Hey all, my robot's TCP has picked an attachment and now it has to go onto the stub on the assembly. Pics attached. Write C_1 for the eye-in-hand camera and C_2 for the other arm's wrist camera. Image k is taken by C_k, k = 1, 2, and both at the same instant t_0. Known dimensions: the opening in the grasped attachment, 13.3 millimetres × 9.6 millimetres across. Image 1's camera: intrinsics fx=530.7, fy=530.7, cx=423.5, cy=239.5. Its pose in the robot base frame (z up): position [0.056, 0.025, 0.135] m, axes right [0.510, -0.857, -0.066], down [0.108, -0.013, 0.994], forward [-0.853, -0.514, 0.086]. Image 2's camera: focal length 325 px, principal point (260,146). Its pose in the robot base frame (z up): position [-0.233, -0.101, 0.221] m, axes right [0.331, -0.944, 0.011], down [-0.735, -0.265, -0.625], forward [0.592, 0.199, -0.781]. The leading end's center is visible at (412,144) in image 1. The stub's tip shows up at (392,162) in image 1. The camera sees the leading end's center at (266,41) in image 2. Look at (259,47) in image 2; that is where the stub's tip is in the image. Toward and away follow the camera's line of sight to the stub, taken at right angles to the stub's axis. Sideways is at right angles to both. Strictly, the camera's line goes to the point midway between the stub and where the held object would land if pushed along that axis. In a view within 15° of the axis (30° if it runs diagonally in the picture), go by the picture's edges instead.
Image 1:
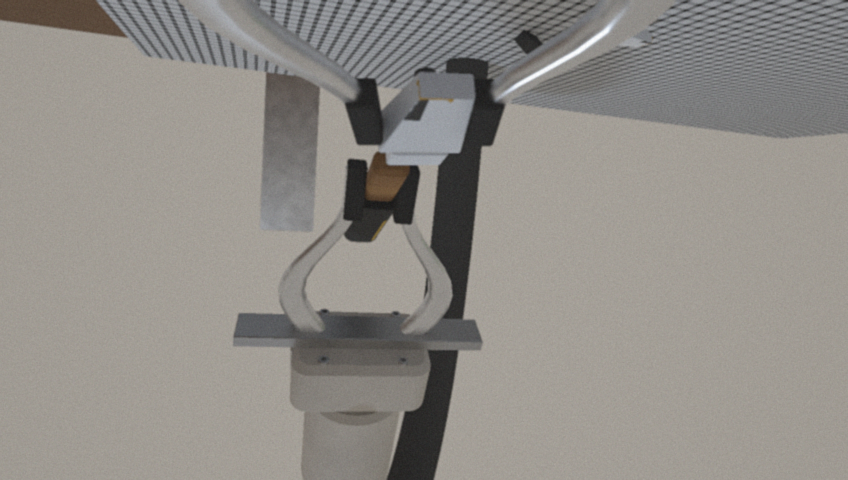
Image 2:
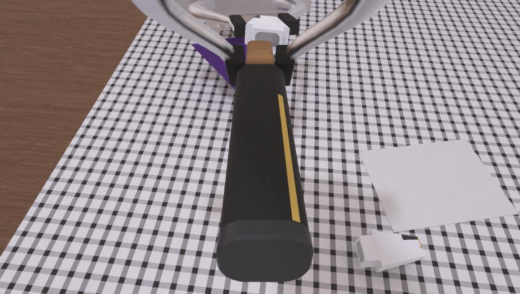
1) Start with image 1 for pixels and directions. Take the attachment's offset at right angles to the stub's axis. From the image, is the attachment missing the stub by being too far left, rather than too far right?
No
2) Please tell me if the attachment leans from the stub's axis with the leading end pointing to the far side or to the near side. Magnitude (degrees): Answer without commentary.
Near side, 1.0°
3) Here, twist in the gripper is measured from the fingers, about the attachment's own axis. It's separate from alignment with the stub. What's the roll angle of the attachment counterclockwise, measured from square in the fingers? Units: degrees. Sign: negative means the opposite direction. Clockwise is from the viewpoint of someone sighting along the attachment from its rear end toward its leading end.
4.4
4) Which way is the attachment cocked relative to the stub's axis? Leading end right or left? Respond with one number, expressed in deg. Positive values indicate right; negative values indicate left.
-0.9
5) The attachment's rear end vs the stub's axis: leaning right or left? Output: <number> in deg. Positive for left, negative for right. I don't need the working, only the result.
-0.9
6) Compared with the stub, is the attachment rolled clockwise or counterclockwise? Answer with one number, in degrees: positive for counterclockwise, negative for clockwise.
4.7
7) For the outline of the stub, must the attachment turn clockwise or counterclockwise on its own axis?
Clockwise
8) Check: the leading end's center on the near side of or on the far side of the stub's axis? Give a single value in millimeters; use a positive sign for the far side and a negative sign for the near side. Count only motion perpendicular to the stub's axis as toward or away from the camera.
3
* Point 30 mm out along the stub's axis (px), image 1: (407,129)
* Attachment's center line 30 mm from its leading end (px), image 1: (436,103)
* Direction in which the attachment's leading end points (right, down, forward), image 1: [-0.22, 0.17, 0.96]
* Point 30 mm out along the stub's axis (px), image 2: (258,29)
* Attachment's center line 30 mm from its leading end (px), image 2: (266,25)
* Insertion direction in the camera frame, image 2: [0.01, 0.60, -0.80]
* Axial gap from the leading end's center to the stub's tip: 14 mm
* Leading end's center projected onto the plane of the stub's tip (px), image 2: (267,51)
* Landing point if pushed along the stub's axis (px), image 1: (404,158)
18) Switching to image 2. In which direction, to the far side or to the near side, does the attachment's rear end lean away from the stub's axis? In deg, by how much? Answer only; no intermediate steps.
Far side, 0.6°
